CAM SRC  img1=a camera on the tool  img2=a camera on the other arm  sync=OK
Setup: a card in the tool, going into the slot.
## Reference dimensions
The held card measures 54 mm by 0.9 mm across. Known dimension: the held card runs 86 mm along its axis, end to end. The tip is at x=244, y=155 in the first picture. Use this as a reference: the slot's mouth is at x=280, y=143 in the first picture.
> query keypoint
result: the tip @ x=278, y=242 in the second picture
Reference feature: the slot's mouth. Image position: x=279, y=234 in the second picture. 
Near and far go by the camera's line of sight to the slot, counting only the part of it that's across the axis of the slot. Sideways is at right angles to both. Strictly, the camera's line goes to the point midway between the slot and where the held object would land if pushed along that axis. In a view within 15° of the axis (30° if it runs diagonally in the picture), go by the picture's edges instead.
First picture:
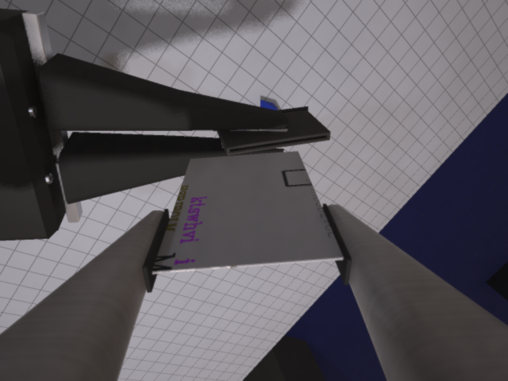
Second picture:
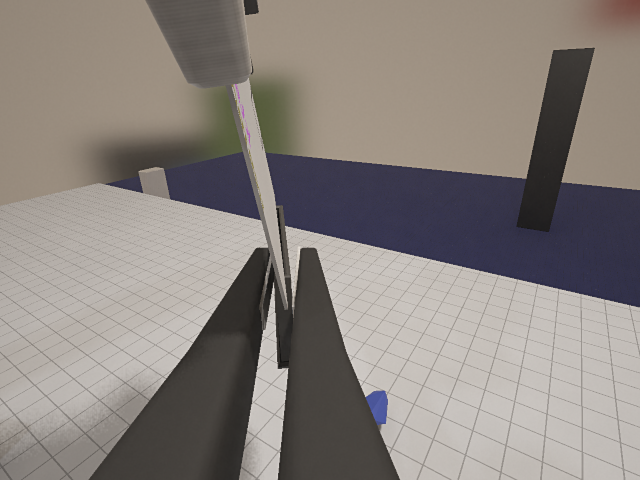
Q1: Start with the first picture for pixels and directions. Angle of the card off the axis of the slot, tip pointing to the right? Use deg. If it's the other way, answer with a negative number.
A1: 8
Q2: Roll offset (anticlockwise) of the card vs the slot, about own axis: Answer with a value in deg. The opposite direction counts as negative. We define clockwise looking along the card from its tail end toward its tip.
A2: 1
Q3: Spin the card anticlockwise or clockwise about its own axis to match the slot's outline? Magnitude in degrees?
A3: clockwise, 1°
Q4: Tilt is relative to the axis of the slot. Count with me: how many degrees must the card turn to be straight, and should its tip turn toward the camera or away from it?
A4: 12 degrees, toward the camera.
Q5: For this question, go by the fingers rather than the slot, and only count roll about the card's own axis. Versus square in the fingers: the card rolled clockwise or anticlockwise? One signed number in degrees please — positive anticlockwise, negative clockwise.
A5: 3
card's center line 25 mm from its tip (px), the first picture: x=245, y=176
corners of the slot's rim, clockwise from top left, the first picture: x=231, y=149, x=326, y=135, x=325, y=138, x=232, y=152
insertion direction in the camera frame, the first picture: [-0.26, -0.52, 0.81]
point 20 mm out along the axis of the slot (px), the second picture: x=275, y=183
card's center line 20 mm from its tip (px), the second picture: x=266, y=189
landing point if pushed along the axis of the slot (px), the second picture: x=280, y=264
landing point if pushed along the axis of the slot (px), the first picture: x=240, y=148
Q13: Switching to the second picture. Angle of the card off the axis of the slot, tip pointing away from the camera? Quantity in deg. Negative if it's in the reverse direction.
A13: 12
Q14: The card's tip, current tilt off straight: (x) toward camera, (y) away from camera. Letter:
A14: y
